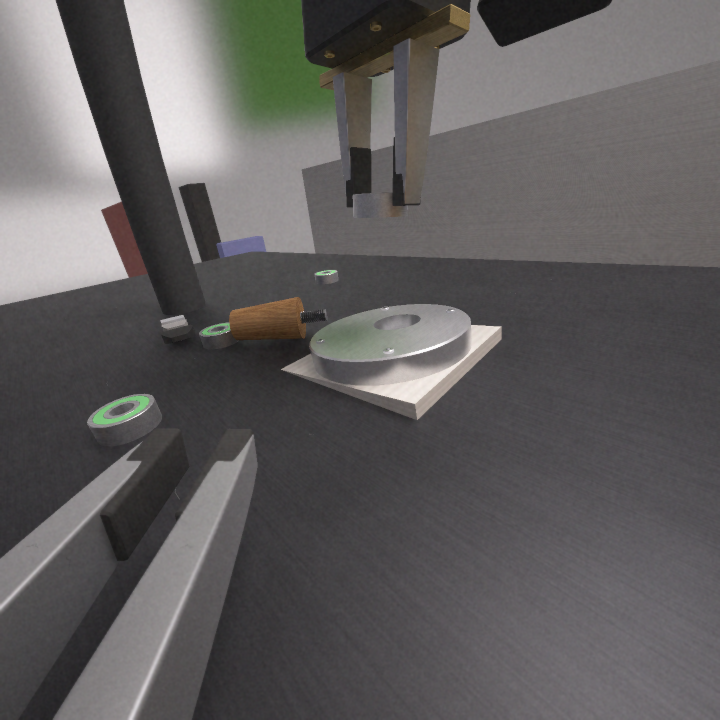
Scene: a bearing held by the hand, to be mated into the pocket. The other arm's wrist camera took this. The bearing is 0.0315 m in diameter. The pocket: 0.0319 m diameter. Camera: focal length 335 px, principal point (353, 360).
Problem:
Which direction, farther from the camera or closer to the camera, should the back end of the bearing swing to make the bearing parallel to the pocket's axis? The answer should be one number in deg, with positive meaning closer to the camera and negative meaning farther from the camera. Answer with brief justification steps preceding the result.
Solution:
If it were straight, the bearing would be seen about 90° from end-on
It's seen about 88° from end-on
Its back end leans 90 - 88 = 2° closer to the camera, so its leading end points farther from the camera
So: -2
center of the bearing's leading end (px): (380, 216)
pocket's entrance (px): (396, 321)
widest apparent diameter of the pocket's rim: 48 px
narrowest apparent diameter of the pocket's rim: 14 px
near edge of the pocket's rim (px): (397, 328)
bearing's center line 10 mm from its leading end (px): (380, 197)
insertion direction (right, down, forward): [0.18, 0.91, 0.38]
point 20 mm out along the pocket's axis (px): (392, 292)
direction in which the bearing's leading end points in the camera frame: [0.03, 0.91, 0.42]
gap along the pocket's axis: 66.3 mm
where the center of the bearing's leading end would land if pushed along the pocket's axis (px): (395, 324)
